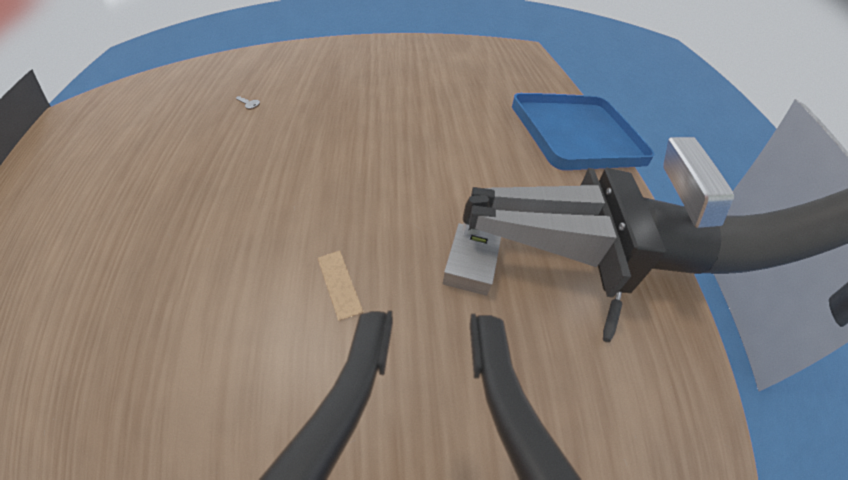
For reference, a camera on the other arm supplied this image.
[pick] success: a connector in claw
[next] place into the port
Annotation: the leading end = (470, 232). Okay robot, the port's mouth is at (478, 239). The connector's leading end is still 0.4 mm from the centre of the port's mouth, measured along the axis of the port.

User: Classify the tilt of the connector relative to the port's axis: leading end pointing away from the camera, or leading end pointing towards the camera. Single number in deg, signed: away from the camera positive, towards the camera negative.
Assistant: -3.7

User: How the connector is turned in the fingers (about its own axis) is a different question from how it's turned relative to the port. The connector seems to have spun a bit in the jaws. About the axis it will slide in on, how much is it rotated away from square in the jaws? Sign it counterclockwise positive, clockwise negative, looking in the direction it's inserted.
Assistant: 17.3°

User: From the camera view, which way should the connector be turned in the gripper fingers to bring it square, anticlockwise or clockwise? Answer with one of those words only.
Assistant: clockwise

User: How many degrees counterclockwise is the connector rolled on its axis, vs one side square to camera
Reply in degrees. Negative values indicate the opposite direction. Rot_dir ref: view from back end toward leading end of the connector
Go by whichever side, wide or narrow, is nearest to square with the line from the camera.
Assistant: 26.4

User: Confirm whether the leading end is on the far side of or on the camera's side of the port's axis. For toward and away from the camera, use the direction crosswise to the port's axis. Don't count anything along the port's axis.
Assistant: Far side

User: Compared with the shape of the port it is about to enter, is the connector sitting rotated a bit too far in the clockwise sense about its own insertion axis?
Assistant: No

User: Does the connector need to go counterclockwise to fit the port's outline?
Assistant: No

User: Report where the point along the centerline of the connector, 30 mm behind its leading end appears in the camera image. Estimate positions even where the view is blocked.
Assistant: (478, 200)

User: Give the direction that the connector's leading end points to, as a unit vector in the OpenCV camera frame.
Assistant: [-0.07, 0.65, 0.76]

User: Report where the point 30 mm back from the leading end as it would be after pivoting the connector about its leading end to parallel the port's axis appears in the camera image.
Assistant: (478, 202)

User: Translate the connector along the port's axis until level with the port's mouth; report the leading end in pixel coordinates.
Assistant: (470, 232)
